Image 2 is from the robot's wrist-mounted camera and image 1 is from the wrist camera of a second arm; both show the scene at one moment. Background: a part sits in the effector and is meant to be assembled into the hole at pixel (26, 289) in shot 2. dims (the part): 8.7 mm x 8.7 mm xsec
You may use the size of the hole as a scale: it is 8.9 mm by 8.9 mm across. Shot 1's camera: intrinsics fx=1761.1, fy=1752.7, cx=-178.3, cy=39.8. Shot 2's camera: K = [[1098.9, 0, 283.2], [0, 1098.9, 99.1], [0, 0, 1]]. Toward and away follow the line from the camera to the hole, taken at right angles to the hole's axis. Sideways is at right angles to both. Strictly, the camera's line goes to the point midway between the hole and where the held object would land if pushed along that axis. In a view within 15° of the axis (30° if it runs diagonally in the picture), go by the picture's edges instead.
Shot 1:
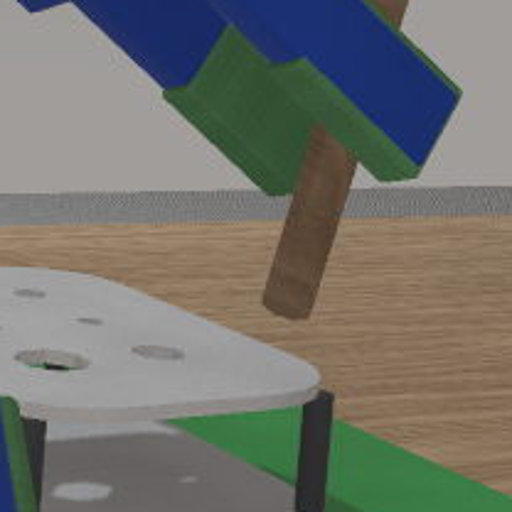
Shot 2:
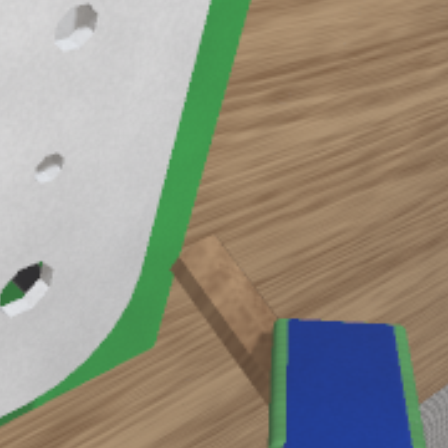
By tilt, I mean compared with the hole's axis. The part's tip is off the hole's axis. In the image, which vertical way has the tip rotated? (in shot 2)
Up
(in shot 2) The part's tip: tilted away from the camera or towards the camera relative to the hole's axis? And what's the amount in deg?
towards, 13 deg
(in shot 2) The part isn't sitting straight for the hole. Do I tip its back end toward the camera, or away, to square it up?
Toward
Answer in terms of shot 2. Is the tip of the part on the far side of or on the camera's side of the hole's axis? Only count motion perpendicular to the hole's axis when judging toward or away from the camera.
far side
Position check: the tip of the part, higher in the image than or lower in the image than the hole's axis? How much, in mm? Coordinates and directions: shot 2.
higher, 20.4 mm
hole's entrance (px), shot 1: (158, 352)
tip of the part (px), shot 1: (286, 307)
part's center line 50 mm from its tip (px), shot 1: (364, 52)
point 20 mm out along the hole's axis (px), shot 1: (167, 239)
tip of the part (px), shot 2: (194, 253)
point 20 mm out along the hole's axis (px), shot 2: (115, 379)
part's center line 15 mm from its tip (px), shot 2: (251, 331)
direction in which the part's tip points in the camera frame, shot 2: [-0.60, -0.73, 0.33]
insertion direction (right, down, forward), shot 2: [-0.71, -0.51, 0.49]
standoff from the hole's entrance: 6.7 mm
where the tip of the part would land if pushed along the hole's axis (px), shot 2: (166, 229)
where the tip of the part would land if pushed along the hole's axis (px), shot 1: (282, 343)
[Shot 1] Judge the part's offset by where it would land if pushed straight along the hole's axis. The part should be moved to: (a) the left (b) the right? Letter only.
a
